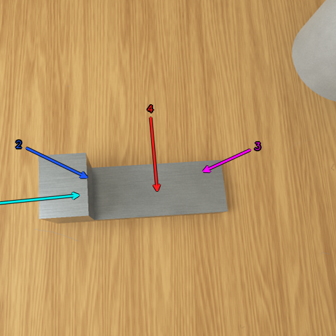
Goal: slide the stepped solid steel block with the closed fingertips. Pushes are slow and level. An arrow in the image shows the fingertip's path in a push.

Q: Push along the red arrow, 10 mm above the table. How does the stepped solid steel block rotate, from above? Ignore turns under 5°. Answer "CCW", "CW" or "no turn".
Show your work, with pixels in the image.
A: The push goes from (150, 117) to (157, 190).
In the image, it goes mostly down.
The center of mass is at (113, 191).
The push's line passes right of the center of mass.
Pushing down, right of the center of mass, turns it clockwise.
Answer: CW
